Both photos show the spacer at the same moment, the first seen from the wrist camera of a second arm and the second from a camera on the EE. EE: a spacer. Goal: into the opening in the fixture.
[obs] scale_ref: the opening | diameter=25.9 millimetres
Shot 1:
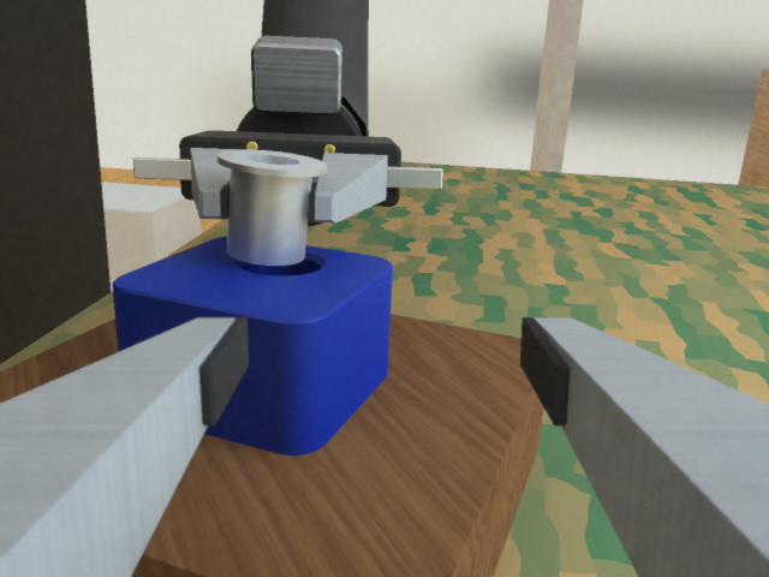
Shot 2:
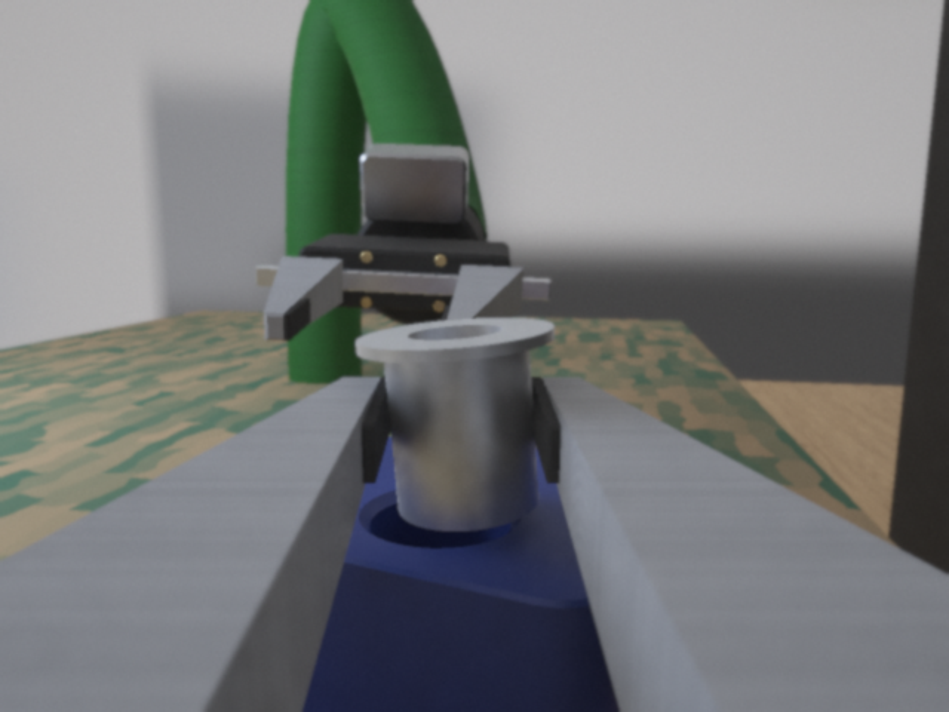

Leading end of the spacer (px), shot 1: (266,253)
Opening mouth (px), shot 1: (281,261)
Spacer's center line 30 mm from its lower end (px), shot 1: (272,163)
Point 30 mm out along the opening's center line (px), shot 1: (281,171)
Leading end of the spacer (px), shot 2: (468,501)
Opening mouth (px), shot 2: (440,512)
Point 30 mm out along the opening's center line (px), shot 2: (439,350)
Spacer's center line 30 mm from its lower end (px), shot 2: (455,338)
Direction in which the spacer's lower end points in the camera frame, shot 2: [0.08, 0.98, 0.16]
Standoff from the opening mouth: 2.5 mm
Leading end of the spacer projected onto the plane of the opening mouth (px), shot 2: (468,514)
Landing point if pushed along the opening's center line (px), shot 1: (266,260)

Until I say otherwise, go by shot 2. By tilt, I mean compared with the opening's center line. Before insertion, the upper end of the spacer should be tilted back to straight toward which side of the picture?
Right

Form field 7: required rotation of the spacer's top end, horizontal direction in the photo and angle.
Right, 4.5°

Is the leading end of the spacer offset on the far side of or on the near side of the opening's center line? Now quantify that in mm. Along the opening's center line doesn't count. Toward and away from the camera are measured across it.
Near side, 0.8 mm

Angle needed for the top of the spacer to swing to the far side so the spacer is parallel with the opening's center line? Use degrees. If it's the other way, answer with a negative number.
0.2
